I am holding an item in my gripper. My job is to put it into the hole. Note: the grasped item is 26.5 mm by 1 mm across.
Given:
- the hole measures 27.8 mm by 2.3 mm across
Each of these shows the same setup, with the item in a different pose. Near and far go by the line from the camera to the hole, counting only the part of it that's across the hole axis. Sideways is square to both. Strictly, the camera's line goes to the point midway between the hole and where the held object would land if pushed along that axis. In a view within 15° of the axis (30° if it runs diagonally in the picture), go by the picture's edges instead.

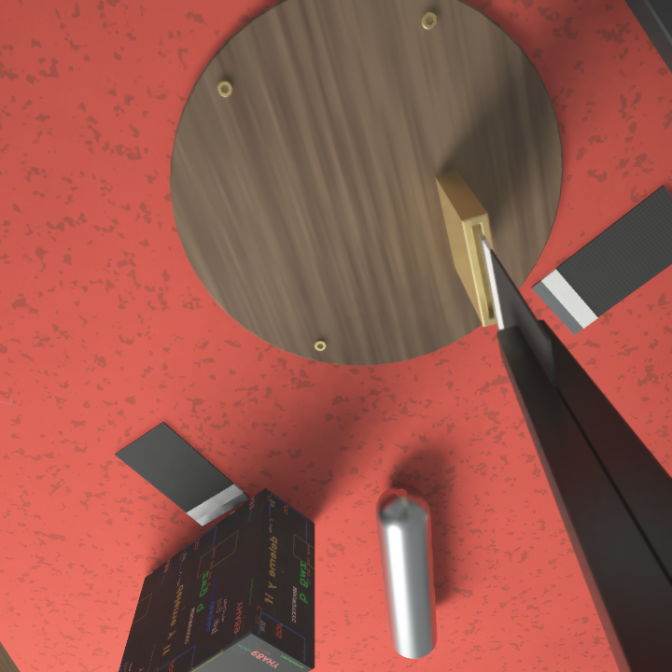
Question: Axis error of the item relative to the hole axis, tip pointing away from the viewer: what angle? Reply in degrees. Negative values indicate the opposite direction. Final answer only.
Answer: 0

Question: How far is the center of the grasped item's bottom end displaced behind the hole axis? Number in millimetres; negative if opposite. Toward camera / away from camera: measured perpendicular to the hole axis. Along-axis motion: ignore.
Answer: 0.0

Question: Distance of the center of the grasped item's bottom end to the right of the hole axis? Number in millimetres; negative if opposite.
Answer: 0.0

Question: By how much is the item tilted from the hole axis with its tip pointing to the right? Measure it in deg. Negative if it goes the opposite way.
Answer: 0

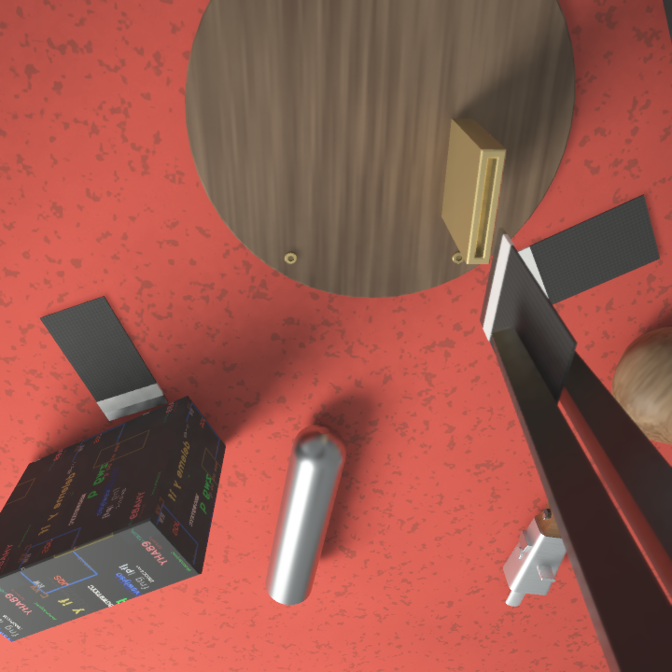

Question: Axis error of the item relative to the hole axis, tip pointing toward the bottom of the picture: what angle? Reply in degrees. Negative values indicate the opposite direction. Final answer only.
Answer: -2

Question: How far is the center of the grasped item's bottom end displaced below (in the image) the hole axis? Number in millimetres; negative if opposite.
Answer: +11.4

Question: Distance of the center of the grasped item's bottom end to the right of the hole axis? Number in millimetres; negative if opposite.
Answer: -1.6

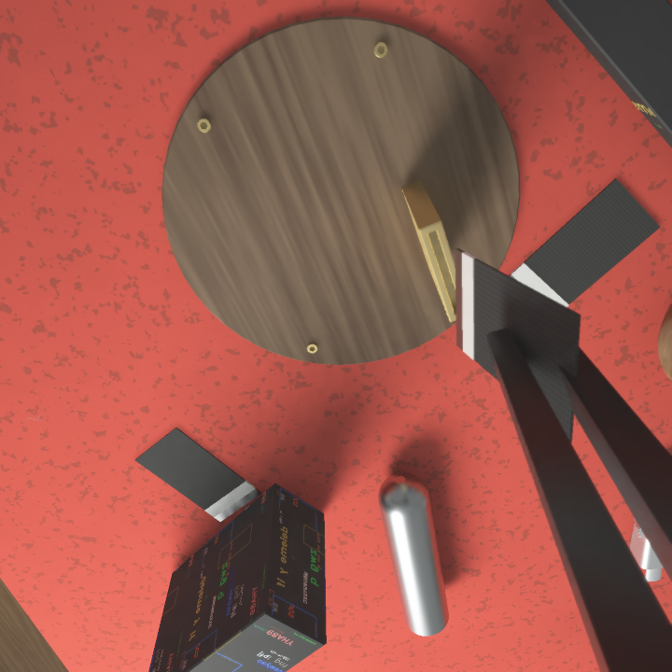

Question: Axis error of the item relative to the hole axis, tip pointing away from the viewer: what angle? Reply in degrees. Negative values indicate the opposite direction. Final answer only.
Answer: +2

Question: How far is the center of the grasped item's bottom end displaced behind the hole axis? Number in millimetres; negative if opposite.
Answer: -3.0

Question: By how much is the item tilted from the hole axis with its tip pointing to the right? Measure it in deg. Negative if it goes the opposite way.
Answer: -15

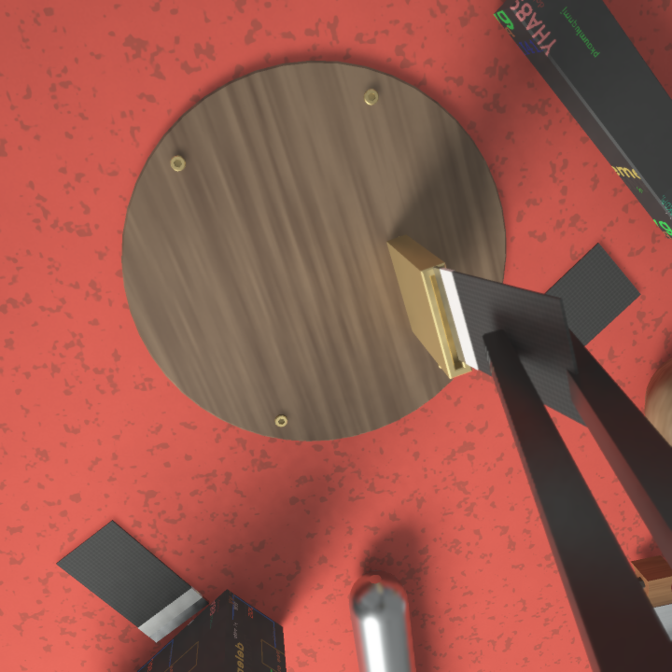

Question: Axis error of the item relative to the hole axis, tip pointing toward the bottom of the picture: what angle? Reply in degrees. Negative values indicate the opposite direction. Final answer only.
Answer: +6

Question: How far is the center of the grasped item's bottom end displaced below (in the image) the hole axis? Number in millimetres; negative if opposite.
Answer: -2.9

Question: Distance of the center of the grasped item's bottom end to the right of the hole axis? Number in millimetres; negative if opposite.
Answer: -0.6

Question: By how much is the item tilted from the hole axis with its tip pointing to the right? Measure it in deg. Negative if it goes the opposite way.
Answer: -9
